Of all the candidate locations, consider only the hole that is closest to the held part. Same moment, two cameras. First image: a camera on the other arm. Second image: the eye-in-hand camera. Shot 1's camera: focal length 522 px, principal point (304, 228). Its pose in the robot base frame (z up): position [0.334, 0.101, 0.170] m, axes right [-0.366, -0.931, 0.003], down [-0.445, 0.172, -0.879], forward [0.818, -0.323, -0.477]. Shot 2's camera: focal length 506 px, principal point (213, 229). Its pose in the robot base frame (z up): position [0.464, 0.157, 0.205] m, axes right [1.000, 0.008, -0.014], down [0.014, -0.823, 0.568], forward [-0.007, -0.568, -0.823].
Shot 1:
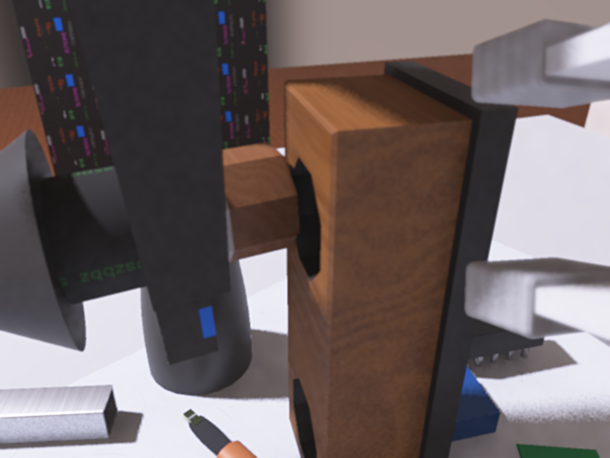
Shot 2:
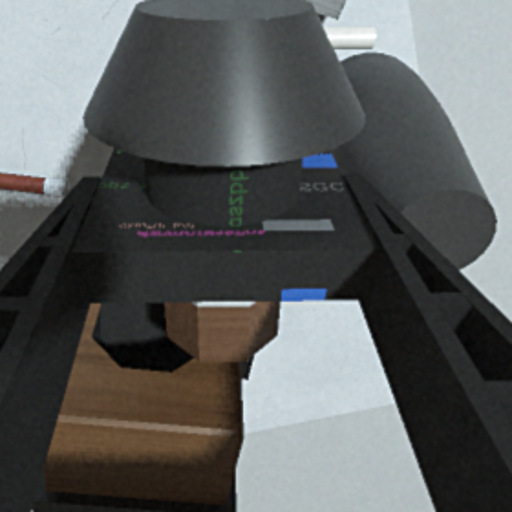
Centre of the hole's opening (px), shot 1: (304, 219)
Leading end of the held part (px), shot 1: (281, 195)
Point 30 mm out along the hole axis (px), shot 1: (188, 233)
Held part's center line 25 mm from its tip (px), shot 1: (196, 212)
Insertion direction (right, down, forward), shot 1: [0.97, -0.12, 0.22]
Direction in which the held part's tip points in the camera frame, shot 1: [0.93, -0.22, 0.31]
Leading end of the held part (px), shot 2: (222, 323)
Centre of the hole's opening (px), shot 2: (153, 325)
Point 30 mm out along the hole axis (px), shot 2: (160, 236)
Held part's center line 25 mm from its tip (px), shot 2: (222, 248)
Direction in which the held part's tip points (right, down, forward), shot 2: [0.00, 0.85, 0.53]
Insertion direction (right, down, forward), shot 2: [-0.13, 0.82, 0.56]
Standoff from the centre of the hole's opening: 2.2 mm
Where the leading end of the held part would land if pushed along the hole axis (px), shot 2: (220, 329)
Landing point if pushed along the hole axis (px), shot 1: (288, 194)
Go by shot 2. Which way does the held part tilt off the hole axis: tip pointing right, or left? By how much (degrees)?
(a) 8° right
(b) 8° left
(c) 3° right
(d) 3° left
a
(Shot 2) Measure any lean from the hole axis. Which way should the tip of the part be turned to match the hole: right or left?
Left
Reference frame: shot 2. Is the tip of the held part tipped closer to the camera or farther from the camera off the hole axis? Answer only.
Closer
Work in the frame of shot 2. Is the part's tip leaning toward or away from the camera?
It's leaning toward the camera.
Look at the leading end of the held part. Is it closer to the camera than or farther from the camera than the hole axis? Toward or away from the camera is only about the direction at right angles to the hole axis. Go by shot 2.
Farther
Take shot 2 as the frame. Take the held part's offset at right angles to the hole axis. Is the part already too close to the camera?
No
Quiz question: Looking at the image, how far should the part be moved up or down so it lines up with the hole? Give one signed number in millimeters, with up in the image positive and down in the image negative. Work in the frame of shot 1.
-7.5 mm
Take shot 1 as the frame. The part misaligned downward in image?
No
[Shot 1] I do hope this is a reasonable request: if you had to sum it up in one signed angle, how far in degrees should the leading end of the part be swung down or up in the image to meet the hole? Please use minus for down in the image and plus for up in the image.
-6°
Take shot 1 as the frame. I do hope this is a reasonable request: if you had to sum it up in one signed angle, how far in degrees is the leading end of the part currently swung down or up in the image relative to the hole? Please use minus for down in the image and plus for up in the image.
+6°
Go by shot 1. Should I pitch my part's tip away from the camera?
No.
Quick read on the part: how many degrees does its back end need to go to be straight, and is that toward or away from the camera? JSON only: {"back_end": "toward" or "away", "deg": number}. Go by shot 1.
{"back_end": "away", "deg": 6}
